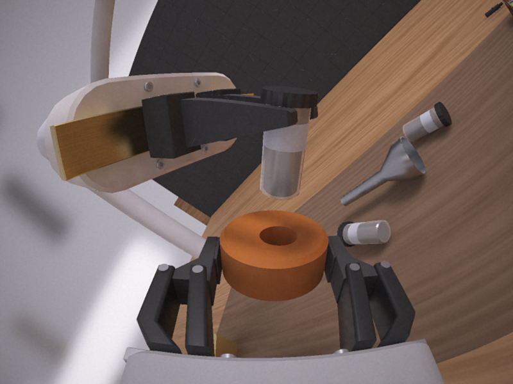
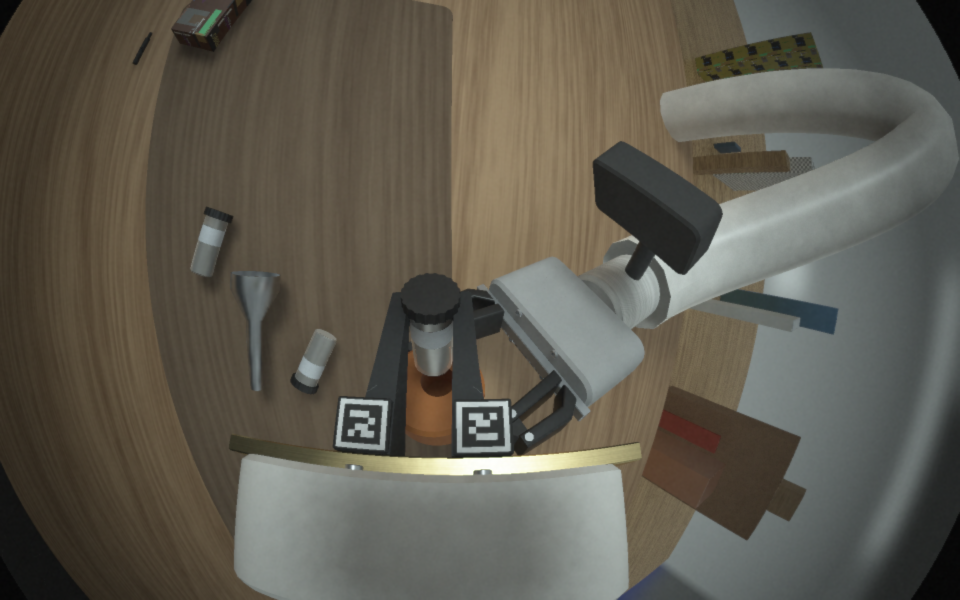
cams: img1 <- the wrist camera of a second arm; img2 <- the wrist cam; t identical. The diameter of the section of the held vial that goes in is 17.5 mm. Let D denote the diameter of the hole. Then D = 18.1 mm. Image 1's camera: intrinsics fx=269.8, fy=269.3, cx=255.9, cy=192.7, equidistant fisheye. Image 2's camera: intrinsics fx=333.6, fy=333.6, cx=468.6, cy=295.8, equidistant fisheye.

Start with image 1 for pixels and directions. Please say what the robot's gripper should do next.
Tilt the held vial's back end 4° left and 7° away from the camera, pivoting on its tip. Then guide it straight in.
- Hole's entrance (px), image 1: [278, 235]
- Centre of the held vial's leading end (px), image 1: [279, 191]
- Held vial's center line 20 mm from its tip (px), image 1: [284, 148]
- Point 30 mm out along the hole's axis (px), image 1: [280, 174]
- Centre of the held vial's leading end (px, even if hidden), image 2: [433, 361]
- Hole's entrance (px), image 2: [437, 380]
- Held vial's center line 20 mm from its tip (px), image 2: [432, 334]
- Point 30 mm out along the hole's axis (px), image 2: [431, 353]
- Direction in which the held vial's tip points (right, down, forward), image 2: [-0.06, 0.71, 0.70]
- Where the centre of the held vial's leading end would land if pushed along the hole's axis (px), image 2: [438, 380]
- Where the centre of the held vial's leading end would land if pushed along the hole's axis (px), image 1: [278, 235]
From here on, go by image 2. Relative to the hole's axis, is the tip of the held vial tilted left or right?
Left
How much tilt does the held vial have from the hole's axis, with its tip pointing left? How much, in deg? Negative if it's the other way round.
6
